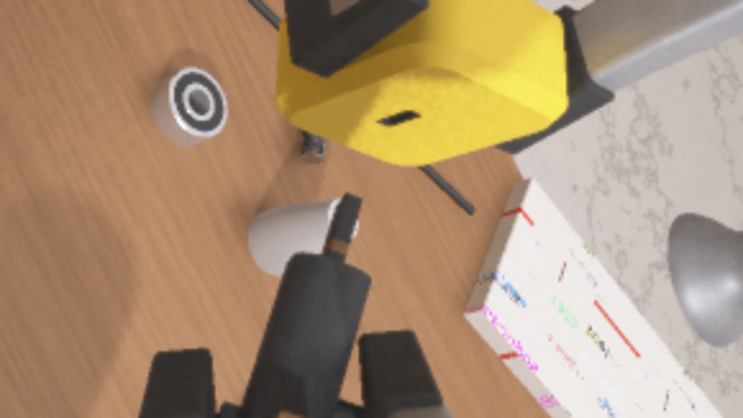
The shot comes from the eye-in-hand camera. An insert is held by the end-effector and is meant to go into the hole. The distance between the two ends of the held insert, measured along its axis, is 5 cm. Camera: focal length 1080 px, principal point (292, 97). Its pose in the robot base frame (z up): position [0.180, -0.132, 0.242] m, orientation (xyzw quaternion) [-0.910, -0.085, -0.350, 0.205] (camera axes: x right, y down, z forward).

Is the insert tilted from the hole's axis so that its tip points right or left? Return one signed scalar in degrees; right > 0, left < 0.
14
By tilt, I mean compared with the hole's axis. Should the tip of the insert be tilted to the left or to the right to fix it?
The tip should be tilted to the left.
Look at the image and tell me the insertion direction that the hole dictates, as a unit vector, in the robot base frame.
[0.00, 1.00, 0.05]
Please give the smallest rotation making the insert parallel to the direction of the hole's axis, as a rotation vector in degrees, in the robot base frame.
[-8, -1, 12]
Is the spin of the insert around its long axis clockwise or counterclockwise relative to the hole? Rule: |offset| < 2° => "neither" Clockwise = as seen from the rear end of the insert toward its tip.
Counterclockwise
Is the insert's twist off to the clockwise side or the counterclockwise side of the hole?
counterclockwise
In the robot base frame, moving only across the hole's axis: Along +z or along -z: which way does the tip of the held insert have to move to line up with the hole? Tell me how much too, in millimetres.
-z, 3.5 mm
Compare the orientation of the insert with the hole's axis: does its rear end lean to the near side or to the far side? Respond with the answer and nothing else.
Near side
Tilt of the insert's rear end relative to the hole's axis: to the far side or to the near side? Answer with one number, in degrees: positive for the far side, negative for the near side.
-4
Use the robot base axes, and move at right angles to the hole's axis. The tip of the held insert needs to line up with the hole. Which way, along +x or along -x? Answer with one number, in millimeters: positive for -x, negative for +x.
-13.5
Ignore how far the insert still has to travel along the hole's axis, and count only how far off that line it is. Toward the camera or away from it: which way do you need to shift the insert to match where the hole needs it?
Away
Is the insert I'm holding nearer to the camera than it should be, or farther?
It's nearer than it should be.
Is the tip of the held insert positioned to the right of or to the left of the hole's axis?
Left
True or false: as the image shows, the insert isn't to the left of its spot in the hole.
False
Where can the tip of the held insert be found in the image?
(349, 202)
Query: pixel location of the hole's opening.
(398, 118)
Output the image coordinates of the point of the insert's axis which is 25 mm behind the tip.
(296, 380)
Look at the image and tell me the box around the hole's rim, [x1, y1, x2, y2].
[373, 109, 424, 127]
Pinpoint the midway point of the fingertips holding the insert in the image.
(289, 399)
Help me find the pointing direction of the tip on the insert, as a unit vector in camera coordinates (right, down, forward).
[0.29, -0.86, 0.42]
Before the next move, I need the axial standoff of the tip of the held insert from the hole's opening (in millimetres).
17.4 mm
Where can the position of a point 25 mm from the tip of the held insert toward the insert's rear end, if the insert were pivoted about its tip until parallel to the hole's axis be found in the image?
(344, 390)
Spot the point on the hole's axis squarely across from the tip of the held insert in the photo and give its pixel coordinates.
(397, 229)
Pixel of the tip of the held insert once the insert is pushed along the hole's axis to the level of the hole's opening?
(352, 85)
